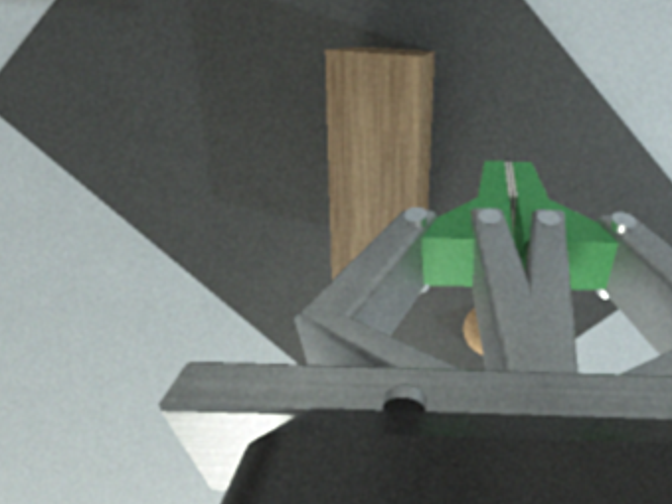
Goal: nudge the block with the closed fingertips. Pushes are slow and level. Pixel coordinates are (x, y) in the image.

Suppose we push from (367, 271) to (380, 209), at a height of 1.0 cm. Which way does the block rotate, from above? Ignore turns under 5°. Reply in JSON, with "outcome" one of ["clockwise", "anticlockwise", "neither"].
{"outcome": "neither"}
